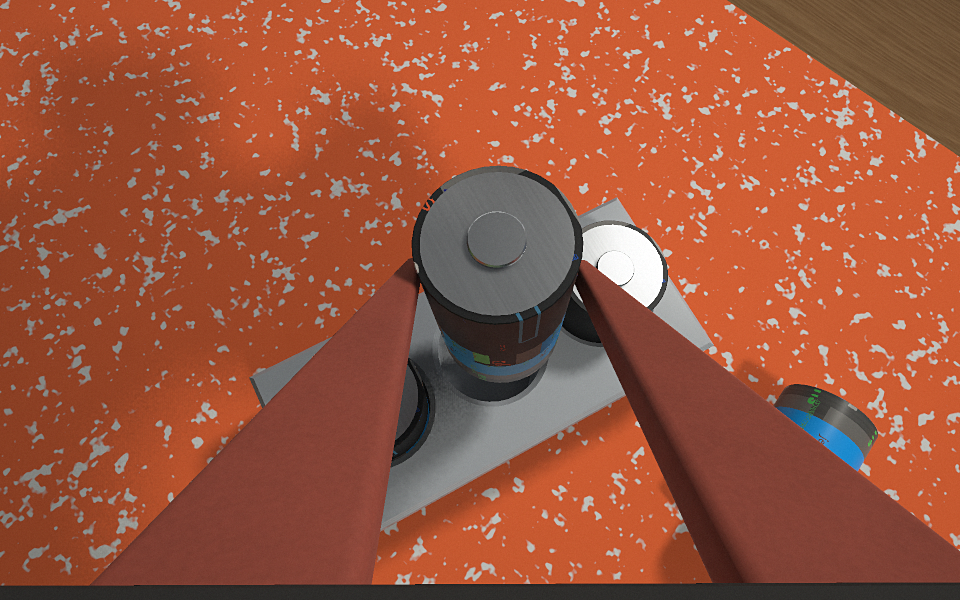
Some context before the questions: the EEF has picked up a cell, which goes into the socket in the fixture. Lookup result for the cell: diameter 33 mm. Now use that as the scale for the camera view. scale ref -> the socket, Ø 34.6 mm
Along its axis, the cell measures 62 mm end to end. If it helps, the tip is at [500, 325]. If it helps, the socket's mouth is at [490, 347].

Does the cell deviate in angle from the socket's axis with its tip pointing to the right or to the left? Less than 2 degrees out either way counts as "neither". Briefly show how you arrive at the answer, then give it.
Tip at [500, 325]
50 mm back along its center line: [497, 261]
If it were straight, that would be at [516, 262]
The difference has a component of 19.1 px to the left
At about 4.8 px/mm, that's 19.1 / 4.8 = 4.0 mm
Its tail end leans asin(4.0 / 50) = 5° that way, so its tip points to the right
Final answer: Right
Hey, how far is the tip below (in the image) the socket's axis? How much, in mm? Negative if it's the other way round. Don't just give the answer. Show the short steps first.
Tip at [500, 325], socket at [490, 347]
Gap along the axis ≈ 28.8 mm
Pushed straight in, it lands at [494, 348]
Its miss has a component of 0.4 px toward the bottom of the picture
Scale that way ≈ 2.99 px/mm
Offset = 0.4 / 2.99 = 0.1 mm
Final answer: 0.1
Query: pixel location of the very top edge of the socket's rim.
[490, 297]
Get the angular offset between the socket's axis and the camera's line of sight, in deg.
13 degrees
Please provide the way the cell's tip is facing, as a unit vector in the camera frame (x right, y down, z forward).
[0.05, 0.30, 0.95]
